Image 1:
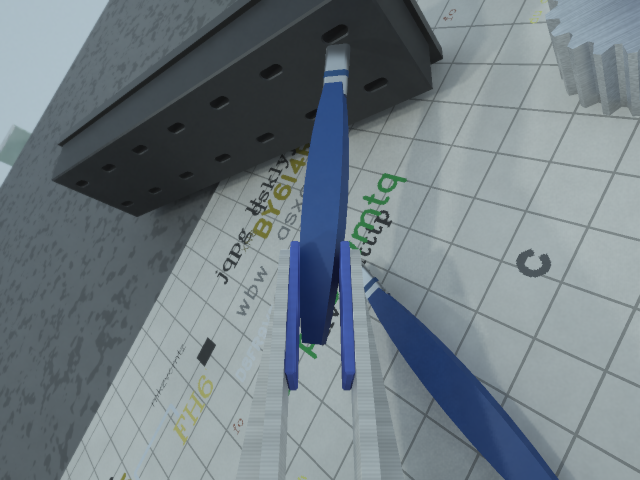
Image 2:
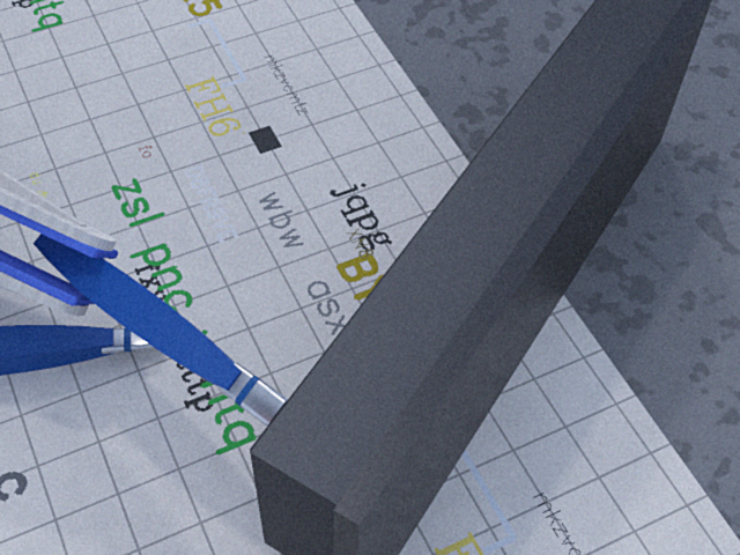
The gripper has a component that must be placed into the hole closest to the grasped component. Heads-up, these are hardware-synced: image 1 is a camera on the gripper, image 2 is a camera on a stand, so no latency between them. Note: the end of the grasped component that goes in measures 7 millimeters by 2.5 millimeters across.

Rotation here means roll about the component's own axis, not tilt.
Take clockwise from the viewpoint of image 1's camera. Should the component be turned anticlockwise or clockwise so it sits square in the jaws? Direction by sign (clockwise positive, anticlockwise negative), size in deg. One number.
+16.4
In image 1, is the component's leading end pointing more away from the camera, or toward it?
away
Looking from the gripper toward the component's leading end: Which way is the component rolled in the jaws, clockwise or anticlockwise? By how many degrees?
anticlockwise, 16.4°
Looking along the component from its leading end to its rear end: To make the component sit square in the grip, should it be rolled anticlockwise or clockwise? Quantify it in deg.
anticlockwise, 16.4°
